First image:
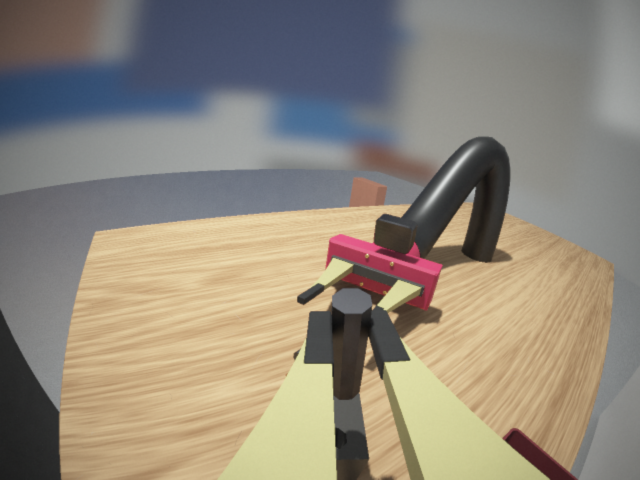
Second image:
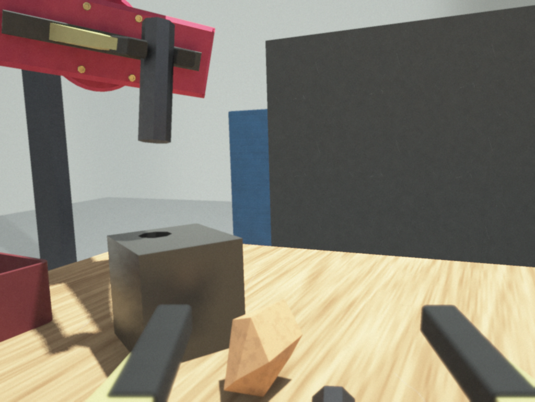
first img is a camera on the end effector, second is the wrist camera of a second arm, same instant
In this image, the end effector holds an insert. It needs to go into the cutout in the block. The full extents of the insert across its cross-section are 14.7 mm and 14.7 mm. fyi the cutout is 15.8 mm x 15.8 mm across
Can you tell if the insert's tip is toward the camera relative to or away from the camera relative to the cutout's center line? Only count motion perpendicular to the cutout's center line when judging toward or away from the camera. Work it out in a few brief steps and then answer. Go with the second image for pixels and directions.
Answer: The second image: tip at (154, 141), cutout at (155, 234)
The first image: tip at (344, 387), cutout at (333, 438)
Let g be the gap along the axis, d the offset away from the second image's camera, and s the offset to the right in the second image
s ≈ 2.5 mm
In the second image it looks 45.4 mm out along the axis: 0.98 g + 0.19 d = 45.4
In the first image it looks 26.5 mm out along the axis: 0.5 g - 0.87 d + 0.01 s = 26.5
Solving: g = 47.0 mm, d = -3.4 mm
So: toward
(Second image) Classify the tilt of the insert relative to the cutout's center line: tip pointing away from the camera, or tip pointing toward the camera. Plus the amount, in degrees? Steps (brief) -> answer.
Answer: Tip at (154, 141)
50 mm back along its center line: (157, 39)
If it were straight, that would be at (147, 35)
The difference has a component of 2.8 px away from the camera
At about 0.46 px/mm, that's 2.8 / 0.46 = 6.1 mm
Its top leans asin(6.1 / 50) = 7° that way, so its tip points toward the camera
So: 7 degrees toward
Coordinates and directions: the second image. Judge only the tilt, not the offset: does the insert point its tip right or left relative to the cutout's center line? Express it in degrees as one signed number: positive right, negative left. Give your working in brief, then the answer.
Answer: Tip at (154, 141)
50 mm back along its center line: (157, 39)
If it were straight, that would be at (147, 35)
The difference has a component of 10.0 px right
At about 2.13 px/mm, that's 10.0 / 2.13 = 4.7 mm
Its top leans asin(4.7 / 50) = 5° that way, so its tip points left
So: -5
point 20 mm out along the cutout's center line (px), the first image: (339, 421)
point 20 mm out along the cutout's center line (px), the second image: (152, 195)
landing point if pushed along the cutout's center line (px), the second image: (160, 235)
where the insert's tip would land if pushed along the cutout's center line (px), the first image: (331, 432)
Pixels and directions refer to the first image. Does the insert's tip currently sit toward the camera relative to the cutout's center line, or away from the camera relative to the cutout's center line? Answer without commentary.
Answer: away
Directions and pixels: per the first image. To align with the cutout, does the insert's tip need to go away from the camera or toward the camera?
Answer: toward
